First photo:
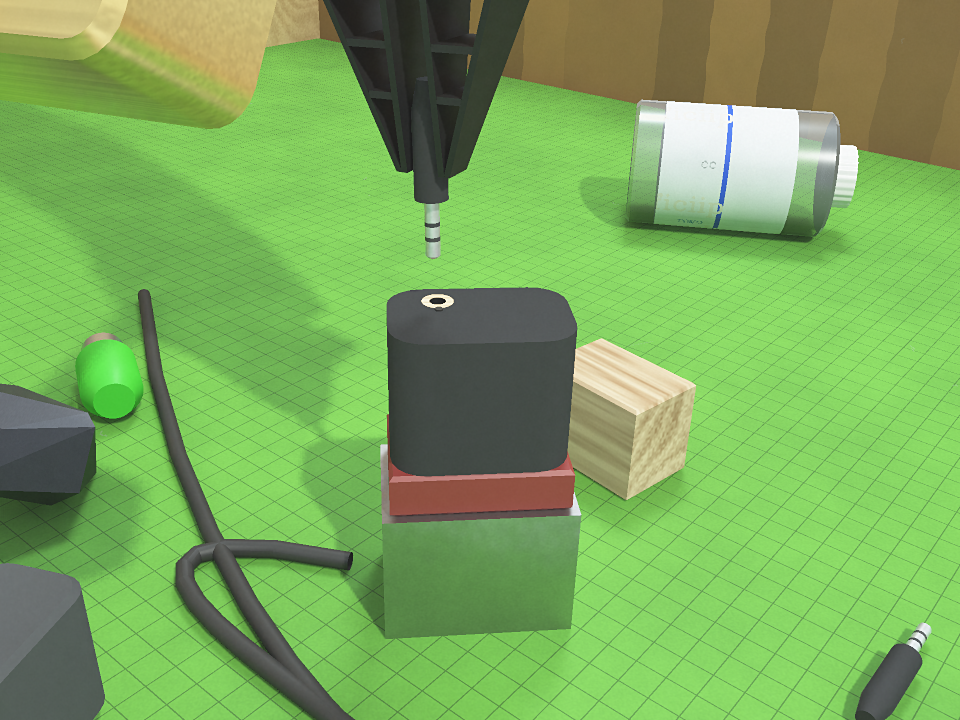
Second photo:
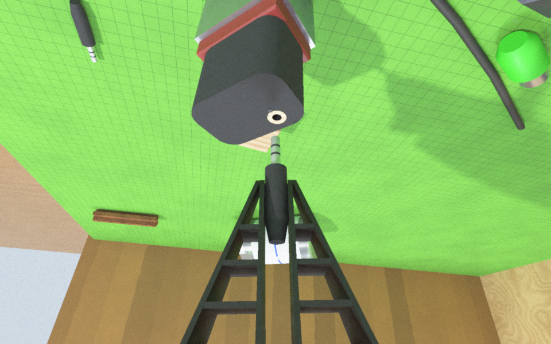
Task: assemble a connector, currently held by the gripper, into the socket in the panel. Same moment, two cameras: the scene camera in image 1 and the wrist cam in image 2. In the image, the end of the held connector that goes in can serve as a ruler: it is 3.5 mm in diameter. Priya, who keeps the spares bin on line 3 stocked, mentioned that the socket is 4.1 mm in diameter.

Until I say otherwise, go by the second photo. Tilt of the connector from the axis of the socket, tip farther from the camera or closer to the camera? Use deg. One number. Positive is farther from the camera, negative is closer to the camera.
-1

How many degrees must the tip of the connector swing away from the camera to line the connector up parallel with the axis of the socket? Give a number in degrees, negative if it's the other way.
1
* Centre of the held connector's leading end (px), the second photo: (275, 137)
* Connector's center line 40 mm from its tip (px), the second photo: (276, 240)

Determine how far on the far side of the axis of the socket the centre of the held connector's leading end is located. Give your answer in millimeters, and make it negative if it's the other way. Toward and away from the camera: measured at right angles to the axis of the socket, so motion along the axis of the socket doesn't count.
-2.5

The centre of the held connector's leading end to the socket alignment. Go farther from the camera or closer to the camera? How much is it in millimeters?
Farther, 2.5 mm
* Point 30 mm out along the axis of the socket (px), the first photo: (438, 181)
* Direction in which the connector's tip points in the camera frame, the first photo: [0.01, 0.90, 0.44]
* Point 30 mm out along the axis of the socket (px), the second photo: (274, 180)
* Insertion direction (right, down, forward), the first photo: [-0.02, 0.88, 0.48]
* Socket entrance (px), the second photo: (276, 117)
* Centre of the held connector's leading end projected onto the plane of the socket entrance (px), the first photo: (433, 305)
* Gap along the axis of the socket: 12.4 mm
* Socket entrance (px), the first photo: (437, 301)
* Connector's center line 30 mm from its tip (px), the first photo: (429, 128)
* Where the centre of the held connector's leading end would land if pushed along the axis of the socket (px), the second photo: (276, 113)
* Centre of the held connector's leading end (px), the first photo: (433, 257)

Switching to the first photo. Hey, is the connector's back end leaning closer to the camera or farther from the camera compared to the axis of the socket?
Farther
